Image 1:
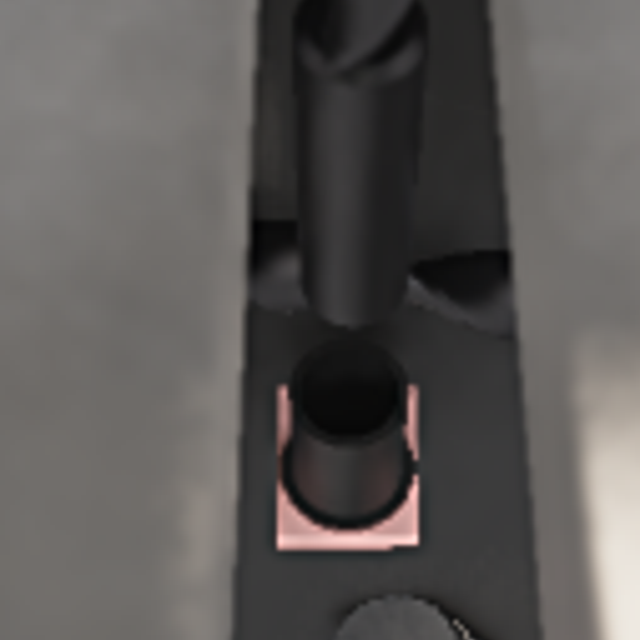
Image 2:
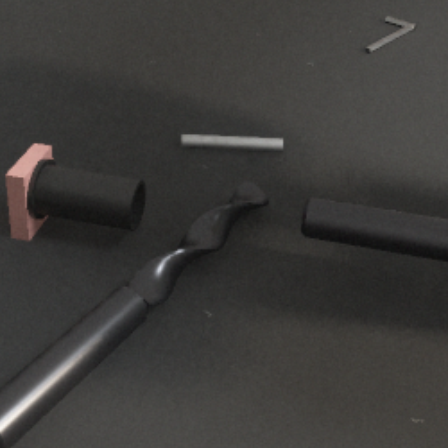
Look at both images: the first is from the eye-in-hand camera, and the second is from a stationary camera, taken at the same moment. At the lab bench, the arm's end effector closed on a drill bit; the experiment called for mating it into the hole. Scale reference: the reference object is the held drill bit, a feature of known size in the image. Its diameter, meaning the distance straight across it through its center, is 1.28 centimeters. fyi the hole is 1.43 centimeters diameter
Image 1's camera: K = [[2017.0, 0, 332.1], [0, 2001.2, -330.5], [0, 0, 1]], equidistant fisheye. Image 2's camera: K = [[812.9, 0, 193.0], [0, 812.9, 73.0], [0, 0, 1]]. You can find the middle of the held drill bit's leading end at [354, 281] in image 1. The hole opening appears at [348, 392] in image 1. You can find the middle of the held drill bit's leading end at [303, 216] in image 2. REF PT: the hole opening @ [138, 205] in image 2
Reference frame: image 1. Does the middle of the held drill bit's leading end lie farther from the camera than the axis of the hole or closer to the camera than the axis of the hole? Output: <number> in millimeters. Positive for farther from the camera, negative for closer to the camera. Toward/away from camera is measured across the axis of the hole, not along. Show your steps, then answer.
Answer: Image 1: leading end at [354, 281], hole at [348, 392]
Image 2: leading end at [303, 216], hole at [138, 205]
Let g be the gap along the axis, d the offset away from image 1's camera, and s the offset to the right in image 1
s ≈ 0.4 mm
In image 1 it looks 13.3 mm out along the axis: 0.35 g + 0.94 d = 13.3
In image 2 it looks 52.9 mm out along the axis: 0.96 g + 0.16 d - 0.23 s = 52.9
Solving: g = 56.3 mm, d = -6.8 mm
Answer: -6.8
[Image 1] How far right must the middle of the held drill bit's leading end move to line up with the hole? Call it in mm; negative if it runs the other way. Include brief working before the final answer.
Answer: Leading end at [354, 281], hole at [348, 392]
Gap along the axis ≈ 56.2 mm
Pushed straight in, it lands at [350, 437]
Its miss has a component of 2.8 px right
Scale that way ≈ 7.02 px/mm
Offset = 2.8 / 7.02 = 0.4 mm
Answer: -0.4
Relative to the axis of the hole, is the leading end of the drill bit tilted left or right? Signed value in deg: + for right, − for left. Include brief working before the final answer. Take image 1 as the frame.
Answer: Leading end at [354, 281]
50 mm back along its center line: [359, 74]
If it were straight, that would be at [359, 74]
The difference has a component of 0.0 px left
At about 10.36 px/mm, that's 0.0 / 10.36 = 0.0 mm
Its rear end leans asin(0.0 / 50) = 0° that way
Answer: 0
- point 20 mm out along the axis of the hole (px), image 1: [350, 341]
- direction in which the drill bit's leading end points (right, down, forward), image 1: [0.00, 0.66, 0.75]
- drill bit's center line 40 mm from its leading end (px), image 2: [432, 238]
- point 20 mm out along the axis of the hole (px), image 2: [194, 215]
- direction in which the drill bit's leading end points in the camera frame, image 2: [-0.96, -0.13, 0.23]
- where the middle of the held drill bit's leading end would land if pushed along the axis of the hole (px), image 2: [137, 188]
